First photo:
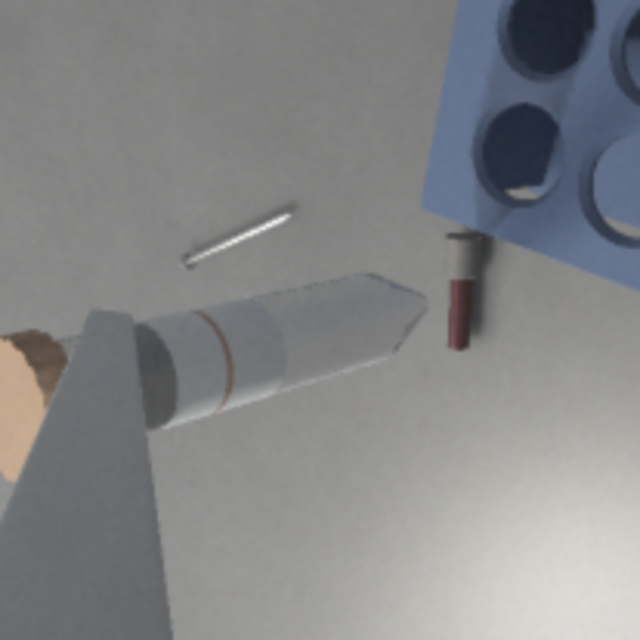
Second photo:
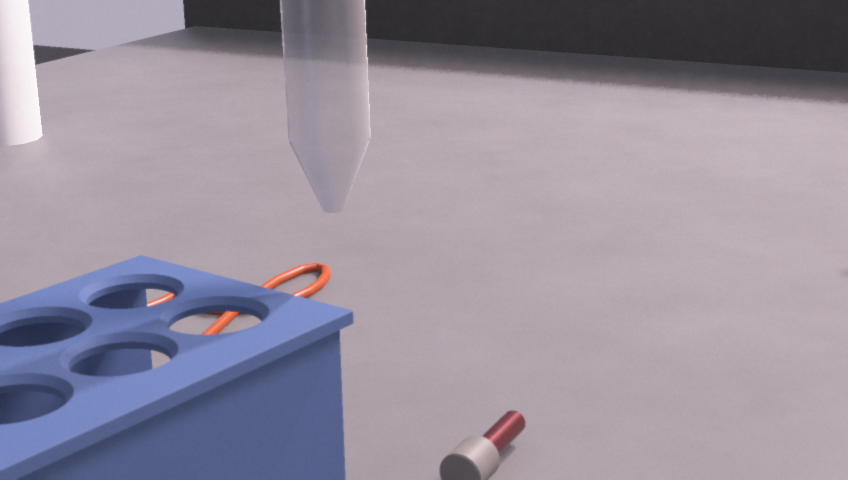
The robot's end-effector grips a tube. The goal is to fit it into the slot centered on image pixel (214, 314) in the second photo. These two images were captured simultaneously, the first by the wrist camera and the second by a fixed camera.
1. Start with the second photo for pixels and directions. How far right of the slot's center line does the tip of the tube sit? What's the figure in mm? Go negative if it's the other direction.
+34
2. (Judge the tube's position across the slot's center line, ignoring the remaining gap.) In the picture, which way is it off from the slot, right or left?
right
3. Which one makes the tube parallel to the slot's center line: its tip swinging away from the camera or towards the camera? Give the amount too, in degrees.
1 degree away
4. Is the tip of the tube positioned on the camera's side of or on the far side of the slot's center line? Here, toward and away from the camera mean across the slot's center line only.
far side
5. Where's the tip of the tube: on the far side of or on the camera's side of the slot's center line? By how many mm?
25 mm to the far side
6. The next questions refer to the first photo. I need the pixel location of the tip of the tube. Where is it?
(420, 303)
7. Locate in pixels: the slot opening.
(517, 152)
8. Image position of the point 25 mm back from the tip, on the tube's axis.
(358, 319)
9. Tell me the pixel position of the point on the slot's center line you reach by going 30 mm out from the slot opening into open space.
(446, 160)
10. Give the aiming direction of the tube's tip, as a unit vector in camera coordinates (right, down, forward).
[0.73, -0.16, 0.66]
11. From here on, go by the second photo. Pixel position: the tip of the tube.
(333, 210)
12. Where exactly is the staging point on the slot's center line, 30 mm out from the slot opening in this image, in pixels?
(207, 208)
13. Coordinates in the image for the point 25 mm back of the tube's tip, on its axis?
(328, 124)
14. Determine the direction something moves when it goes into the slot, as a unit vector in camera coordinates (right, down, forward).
[0.02, 0.95, 0.30]
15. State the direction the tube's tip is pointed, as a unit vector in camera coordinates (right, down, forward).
[0.03, 0.96, 0.29]
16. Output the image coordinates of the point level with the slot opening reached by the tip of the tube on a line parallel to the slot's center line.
(335, 276)
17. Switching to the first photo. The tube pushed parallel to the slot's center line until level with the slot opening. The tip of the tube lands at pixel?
(466, 292)
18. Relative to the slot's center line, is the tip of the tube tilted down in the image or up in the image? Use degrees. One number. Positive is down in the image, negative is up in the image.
0
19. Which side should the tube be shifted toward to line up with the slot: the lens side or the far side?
the lens side
